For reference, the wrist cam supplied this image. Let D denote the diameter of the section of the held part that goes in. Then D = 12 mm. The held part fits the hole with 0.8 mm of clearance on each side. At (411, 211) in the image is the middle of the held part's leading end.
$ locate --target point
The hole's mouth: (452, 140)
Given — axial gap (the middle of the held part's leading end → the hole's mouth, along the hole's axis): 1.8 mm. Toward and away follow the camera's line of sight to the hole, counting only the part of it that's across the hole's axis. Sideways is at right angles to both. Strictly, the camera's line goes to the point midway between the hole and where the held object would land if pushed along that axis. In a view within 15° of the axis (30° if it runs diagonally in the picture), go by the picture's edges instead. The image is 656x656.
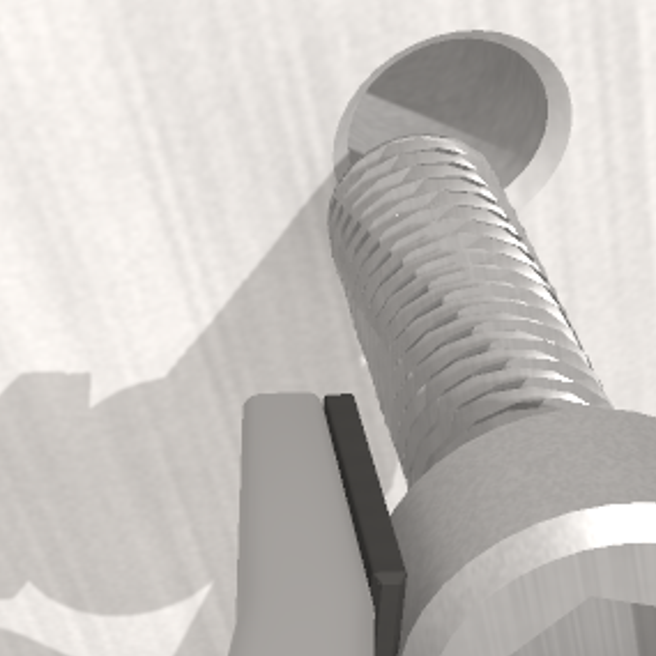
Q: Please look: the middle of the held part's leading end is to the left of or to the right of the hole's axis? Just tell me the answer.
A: left
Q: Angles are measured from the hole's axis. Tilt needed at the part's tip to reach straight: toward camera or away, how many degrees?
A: Toward, 7.6°
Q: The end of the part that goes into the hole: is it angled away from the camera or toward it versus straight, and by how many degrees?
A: Away from the camera, 7.6°
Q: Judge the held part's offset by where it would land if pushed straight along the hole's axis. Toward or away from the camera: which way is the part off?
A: Away from the camera
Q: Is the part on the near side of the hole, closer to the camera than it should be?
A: No
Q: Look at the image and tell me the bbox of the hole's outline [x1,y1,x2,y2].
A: [351, 48, 553, 225]
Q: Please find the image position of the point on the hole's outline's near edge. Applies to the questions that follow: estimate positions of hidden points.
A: (419, 60)
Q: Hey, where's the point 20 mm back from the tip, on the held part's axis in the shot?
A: (478, 373)
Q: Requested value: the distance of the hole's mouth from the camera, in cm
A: 11.6 cm
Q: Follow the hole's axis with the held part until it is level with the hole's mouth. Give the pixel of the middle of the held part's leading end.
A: (405, 196)
